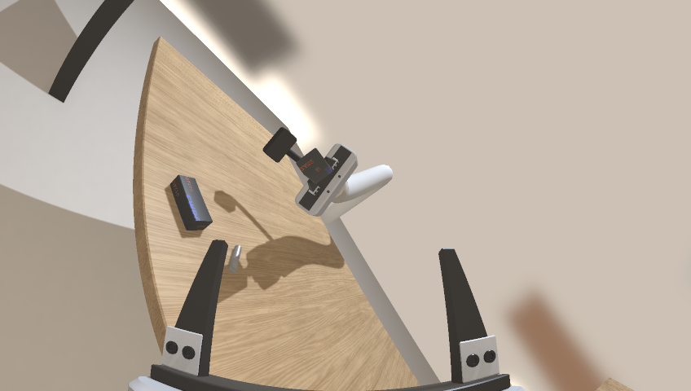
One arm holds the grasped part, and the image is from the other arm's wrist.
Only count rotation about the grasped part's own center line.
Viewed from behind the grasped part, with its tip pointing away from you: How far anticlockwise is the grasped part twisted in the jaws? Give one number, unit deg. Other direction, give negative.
17.5

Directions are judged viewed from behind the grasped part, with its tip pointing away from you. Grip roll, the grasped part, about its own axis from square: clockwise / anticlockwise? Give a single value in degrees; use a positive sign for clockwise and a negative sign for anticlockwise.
-17.5

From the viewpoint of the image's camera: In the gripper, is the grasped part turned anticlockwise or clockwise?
Clockwise

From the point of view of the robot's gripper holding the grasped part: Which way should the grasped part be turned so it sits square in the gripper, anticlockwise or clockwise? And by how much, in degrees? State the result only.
Clockwise, 17.5 deg
